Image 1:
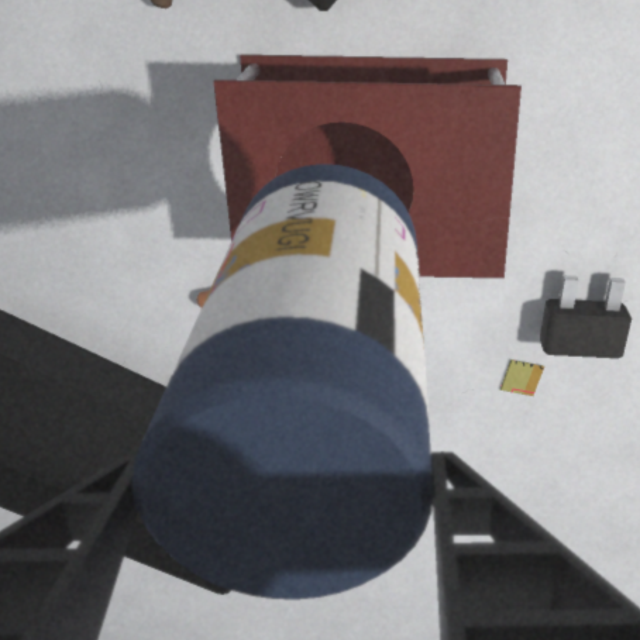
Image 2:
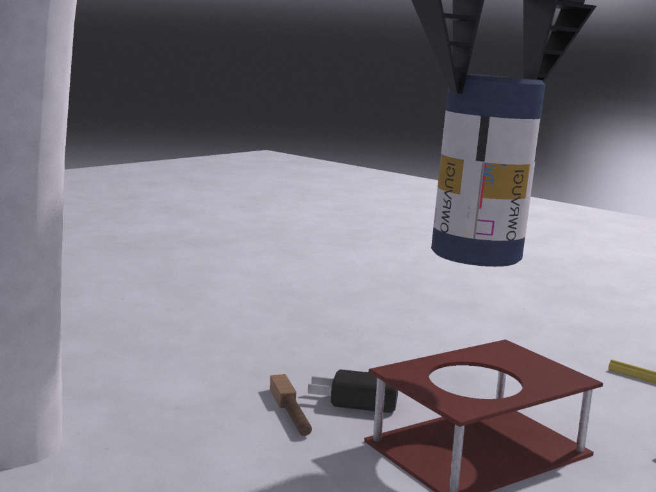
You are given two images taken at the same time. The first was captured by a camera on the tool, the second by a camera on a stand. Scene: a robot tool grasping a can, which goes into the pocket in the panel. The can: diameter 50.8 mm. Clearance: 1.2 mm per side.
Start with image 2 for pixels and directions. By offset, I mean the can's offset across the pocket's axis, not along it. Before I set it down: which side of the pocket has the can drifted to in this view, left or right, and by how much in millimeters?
Left, 6.3 millimeters
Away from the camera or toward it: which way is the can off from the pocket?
away
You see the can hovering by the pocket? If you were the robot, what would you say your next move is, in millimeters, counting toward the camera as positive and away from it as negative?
+9.4 mm
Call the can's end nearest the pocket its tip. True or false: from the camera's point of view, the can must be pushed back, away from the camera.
False
